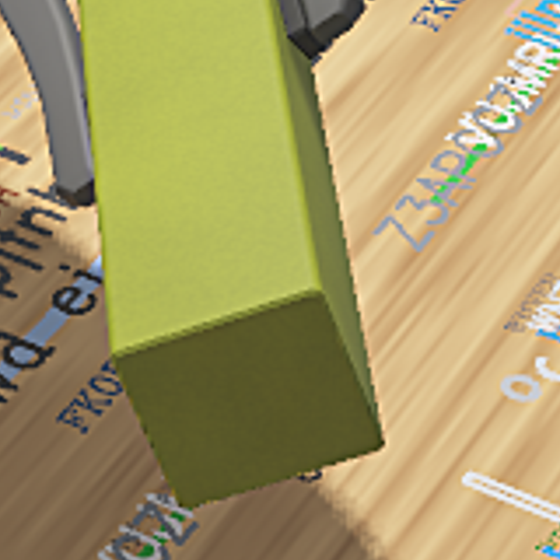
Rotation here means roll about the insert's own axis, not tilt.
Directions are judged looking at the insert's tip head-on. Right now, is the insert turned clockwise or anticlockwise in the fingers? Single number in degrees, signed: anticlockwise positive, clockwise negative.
-19
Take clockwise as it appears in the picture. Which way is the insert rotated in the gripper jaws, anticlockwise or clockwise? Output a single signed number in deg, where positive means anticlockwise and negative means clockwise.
-19
